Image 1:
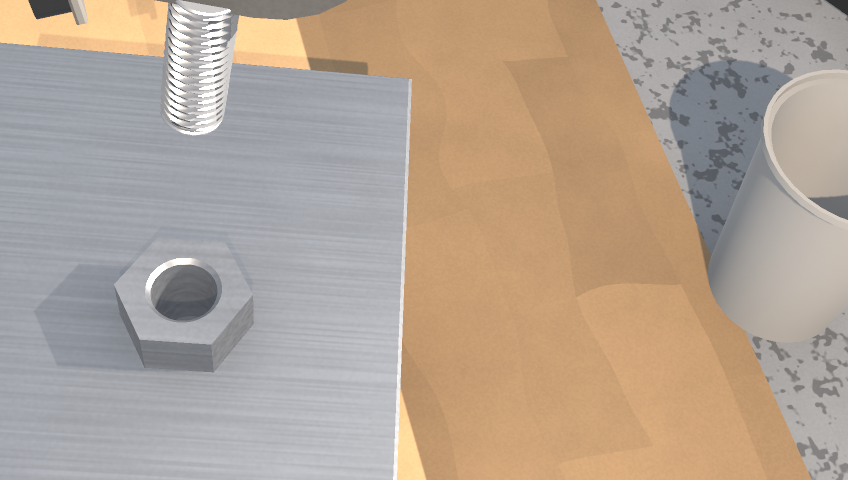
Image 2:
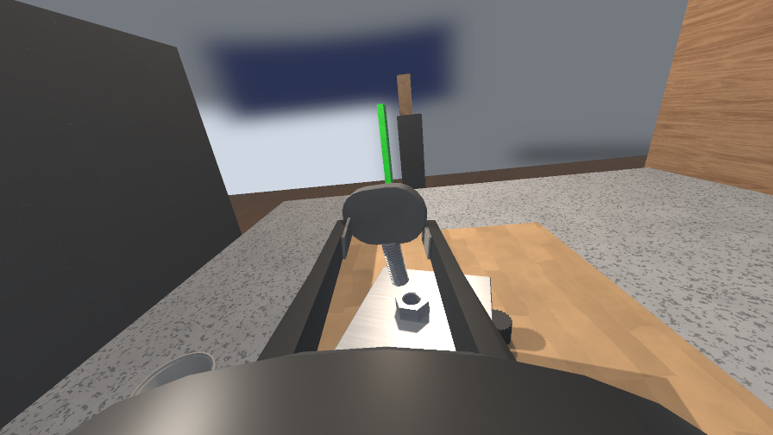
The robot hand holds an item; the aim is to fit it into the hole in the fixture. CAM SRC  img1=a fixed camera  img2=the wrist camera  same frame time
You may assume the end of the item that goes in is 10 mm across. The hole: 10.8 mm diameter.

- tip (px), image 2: (400, 281)

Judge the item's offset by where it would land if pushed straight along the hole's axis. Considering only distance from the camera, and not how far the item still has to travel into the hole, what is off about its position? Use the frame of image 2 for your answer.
It is too close to the camera

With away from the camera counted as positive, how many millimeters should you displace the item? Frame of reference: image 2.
15.7 mm
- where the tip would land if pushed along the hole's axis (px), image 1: (199, 206)

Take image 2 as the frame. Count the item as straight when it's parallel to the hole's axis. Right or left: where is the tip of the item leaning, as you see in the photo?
right
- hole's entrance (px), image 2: (411, 298)
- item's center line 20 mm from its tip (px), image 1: (202, 20)
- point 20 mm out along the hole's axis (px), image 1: (175, 221)
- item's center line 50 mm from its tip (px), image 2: (378, 197)
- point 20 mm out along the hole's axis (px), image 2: (409, 272)
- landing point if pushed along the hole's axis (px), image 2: (404, 316)
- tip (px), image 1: (192, 112)
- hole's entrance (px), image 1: (183, 289)

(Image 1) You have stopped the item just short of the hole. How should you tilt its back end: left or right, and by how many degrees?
Left, 7.4°

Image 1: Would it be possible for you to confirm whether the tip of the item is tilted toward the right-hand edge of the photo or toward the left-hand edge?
It is tilted toward the left-hand edge.

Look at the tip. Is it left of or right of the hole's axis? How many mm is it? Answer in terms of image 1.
right, 4.0 mm

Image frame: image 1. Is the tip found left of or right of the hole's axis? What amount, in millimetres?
right, 4.0 mm

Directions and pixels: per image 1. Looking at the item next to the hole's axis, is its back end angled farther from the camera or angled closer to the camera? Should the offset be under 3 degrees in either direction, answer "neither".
neither
